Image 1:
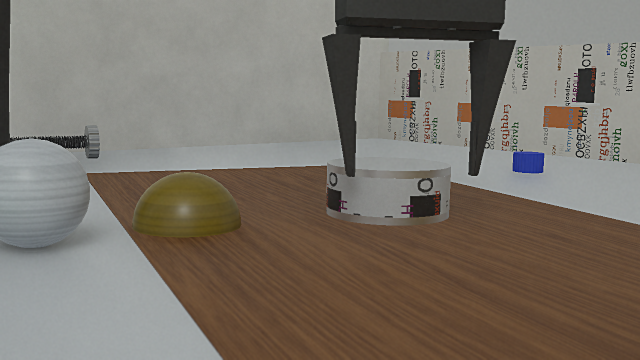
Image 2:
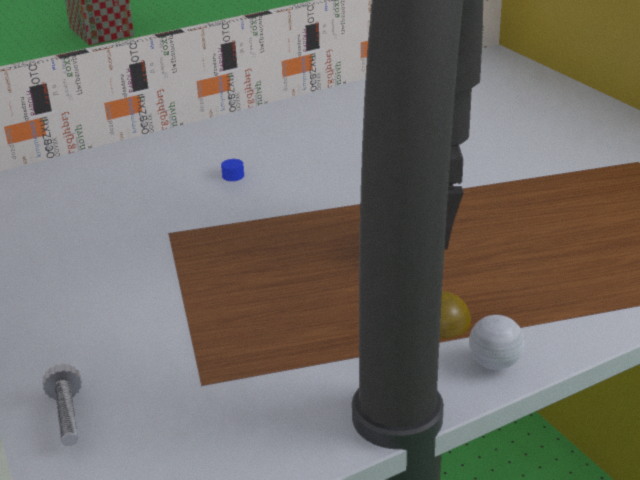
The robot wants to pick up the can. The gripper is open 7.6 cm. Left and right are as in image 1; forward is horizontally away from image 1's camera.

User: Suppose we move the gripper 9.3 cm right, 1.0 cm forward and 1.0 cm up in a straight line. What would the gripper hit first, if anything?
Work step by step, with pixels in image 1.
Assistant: Path of the gripper's tip: (412, 175) to (555, 160)
Height above the table: 3.2 cm to 4.2 cm
Nothing is in the way.
Answer: Nothing
